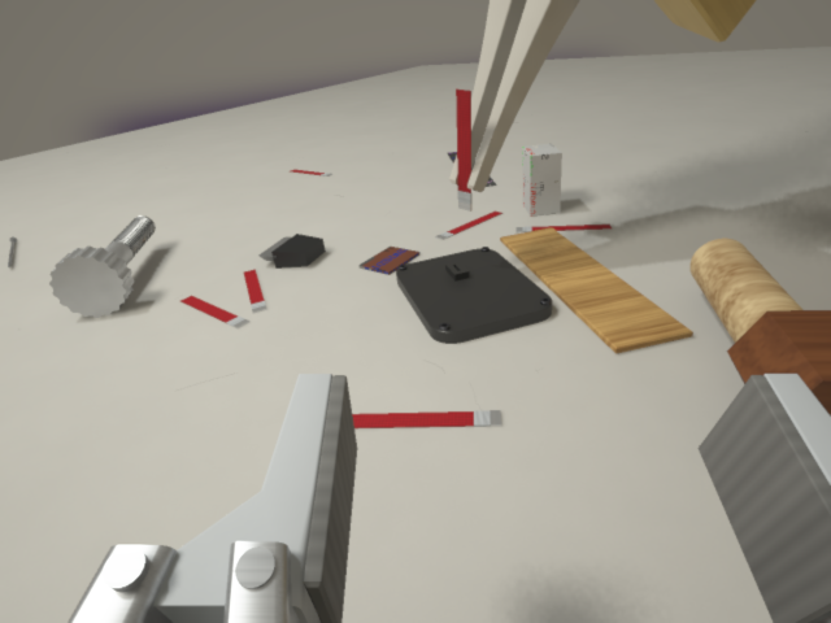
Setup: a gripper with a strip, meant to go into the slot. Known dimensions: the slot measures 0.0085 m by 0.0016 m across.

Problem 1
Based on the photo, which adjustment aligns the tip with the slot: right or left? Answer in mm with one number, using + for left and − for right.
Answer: 6

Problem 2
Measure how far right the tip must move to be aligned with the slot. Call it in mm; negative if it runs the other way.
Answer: -6

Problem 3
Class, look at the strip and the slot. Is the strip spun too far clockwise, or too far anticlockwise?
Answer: anticlockwise

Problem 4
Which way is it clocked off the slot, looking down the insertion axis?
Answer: Counterclockwise

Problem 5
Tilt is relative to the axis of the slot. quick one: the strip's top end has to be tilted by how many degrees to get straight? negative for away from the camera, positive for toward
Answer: -7.8°

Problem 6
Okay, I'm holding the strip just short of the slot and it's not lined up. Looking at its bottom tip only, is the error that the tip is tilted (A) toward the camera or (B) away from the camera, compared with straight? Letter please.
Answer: B

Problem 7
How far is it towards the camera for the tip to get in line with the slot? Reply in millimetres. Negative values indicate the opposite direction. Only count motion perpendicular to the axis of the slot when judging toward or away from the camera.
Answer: 7

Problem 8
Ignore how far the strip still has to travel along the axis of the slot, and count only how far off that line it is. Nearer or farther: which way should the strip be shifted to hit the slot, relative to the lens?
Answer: Nearer

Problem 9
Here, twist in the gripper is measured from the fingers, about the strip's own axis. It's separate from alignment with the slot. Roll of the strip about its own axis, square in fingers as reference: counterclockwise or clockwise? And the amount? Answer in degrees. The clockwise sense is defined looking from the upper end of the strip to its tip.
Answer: Hard to tell from this view: somewhere between 7.0° clockwise and 34.0° counterclockwise. I'd look again from closer, or from another side.
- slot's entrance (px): (457, 267)
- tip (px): (464, 209)
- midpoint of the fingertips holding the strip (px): (465, 187)
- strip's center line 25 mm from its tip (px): (464, 163)
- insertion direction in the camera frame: [0.10, 0.86, 0.49]
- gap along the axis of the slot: 30 mm
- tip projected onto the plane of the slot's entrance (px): (468, 261)
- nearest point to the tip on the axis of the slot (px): (453, 215)
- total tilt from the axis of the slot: 8.2°
